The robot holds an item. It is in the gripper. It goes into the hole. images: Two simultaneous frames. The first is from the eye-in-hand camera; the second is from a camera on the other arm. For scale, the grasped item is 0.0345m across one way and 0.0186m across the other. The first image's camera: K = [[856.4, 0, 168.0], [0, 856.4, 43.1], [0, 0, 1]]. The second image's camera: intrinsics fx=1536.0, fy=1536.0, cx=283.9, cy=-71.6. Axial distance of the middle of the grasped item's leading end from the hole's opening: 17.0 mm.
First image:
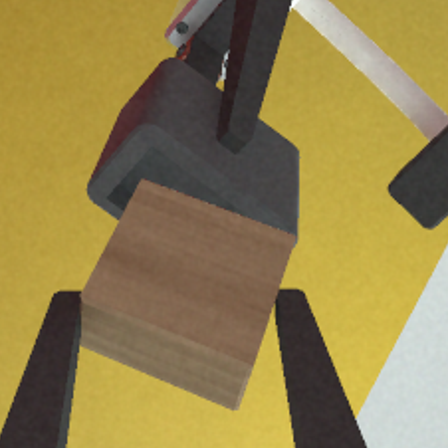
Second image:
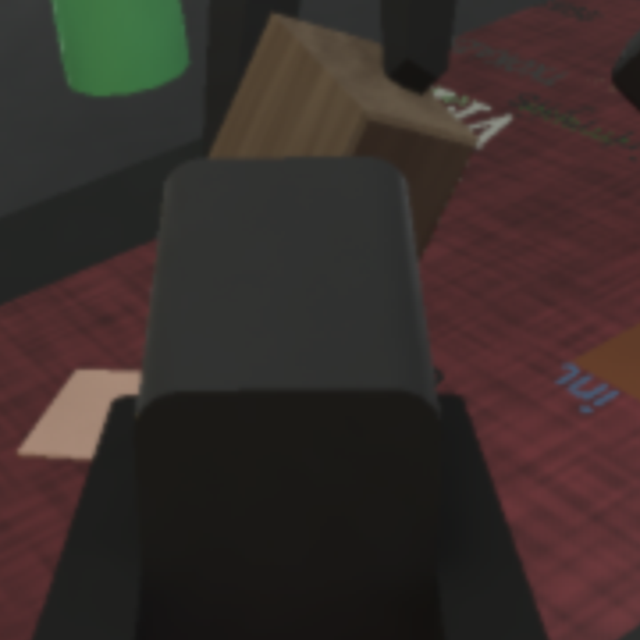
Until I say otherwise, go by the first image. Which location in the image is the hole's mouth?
(186, 215)
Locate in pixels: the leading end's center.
(212, 229)
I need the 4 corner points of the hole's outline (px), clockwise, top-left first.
(151, 145), (269, 231), (219, 280), (105, 198)
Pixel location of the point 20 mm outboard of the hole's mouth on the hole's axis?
(175, 265)
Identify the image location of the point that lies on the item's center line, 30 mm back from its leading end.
(162, 349)
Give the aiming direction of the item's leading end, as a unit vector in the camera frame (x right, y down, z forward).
[0.36, -0.61, 0.70]
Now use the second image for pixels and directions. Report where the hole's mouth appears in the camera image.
(283, 337)
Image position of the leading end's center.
(370, 244)
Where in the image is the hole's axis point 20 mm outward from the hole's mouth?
(282, 241)
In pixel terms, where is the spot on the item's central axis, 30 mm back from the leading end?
(282, 136)
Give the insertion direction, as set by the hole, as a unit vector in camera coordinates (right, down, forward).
[0.00, 0.38, -0.93]
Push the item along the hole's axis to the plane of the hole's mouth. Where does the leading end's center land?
(378, 326)
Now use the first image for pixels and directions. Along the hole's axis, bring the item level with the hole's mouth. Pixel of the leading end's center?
(220, 188)
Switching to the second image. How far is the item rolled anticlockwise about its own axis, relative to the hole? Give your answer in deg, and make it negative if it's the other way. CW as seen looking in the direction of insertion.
25.8
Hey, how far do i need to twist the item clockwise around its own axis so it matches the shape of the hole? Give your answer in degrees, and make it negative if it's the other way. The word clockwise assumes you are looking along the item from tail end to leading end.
25.8
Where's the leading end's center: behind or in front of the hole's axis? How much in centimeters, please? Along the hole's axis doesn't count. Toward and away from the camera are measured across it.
In front, 0.09 cm
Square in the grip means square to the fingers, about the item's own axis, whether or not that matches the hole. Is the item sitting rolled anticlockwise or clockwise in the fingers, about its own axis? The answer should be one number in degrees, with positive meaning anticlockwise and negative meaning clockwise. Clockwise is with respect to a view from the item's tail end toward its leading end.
-6.7
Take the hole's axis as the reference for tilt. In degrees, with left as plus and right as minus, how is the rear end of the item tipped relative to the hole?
+22.1°
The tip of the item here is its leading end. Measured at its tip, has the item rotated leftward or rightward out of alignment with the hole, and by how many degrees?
Rightward, 22.1°
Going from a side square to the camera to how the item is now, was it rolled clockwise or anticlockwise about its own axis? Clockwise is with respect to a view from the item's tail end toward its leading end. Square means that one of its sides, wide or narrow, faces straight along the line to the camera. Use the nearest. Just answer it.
Clockwise
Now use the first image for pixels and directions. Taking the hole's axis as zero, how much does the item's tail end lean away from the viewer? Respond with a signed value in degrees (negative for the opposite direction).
19.8
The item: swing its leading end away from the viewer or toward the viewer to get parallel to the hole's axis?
Away
